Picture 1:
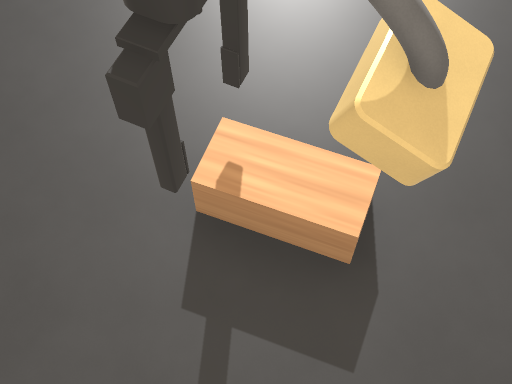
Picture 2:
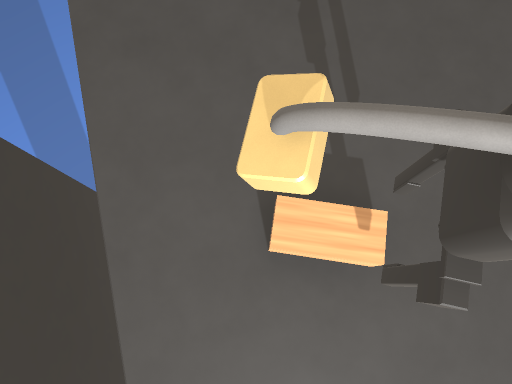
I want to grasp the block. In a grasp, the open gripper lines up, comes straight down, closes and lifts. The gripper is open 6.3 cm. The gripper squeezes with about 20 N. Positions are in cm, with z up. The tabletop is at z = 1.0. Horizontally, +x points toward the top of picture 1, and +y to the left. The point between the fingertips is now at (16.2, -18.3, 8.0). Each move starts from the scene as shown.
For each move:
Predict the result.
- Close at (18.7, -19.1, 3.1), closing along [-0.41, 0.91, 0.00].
It slips out as the fingers close.
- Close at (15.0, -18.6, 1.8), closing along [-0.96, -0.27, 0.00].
It slips out as the fingers close.
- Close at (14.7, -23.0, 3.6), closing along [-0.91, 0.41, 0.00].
It's held firmly, and lifts cleanly.
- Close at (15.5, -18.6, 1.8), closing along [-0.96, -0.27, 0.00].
It slips out as the fingers close.
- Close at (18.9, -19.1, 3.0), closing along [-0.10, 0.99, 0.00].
It slips out as the fingers close.
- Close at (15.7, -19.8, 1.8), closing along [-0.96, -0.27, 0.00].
A finger hits the block on the way in.
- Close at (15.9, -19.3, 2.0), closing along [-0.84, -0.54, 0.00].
A finger hits the block on the way in.
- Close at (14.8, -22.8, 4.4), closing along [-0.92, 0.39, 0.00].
It's held firmly, and lifts cleanly.
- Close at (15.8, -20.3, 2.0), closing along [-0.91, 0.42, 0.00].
It's held firmly, and lifts cleanly.
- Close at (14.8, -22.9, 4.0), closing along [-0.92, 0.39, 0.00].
It's held firmly, and lifts cleanly.
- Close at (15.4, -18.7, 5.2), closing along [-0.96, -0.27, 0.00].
The fingers miss it, and close on air.
